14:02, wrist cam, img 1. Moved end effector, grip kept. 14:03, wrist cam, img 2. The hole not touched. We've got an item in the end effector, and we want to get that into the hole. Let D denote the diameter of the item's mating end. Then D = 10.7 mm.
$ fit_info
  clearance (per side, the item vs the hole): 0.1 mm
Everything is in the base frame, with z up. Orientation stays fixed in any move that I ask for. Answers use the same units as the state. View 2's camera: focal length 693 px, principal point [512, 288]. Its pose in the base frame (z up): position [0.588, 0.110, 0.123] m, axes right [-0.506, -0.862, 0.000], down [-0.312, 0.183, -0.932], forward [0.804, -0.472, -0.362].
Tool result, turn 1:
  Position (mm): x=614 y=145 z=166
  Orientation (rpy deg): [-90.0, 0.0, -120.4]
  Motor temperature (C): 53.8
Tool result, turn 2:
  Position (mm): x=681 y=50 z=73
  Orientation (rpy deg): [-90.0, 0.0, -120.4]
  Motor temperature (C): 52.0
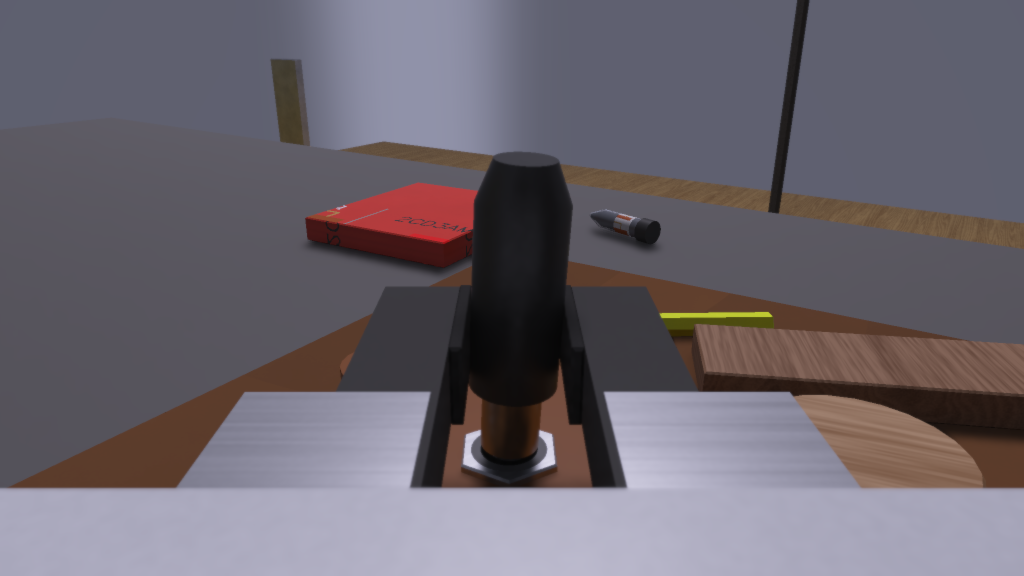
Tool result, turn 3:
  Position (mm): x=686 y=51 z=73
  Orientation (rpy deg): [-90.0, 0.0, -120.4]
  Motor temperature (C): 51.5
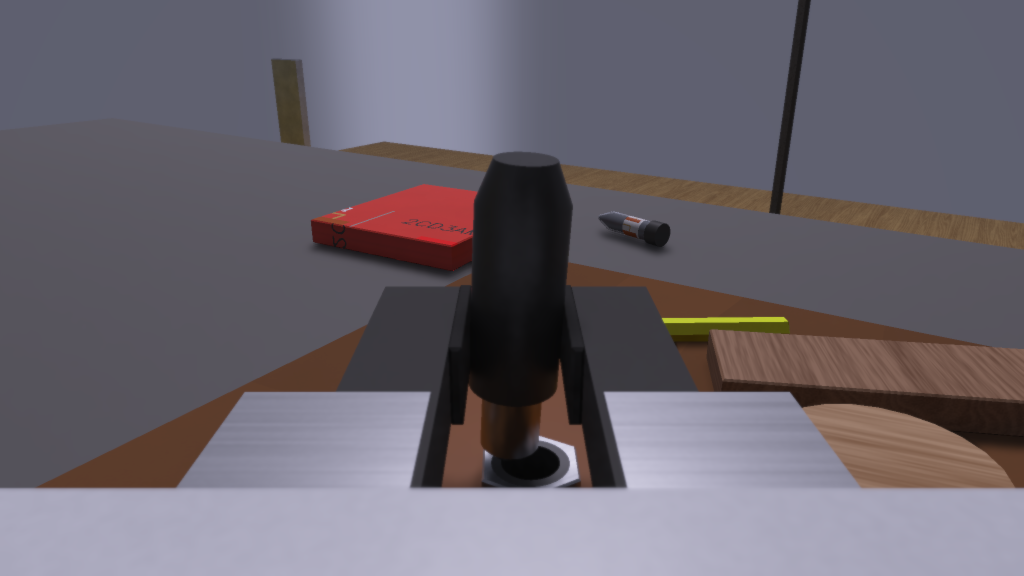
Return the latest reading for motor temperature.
51.5 C

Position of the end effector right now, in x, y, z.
x=686 y=51 z=73

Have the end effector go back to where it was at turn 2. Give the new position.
x=681 y=50 z=73
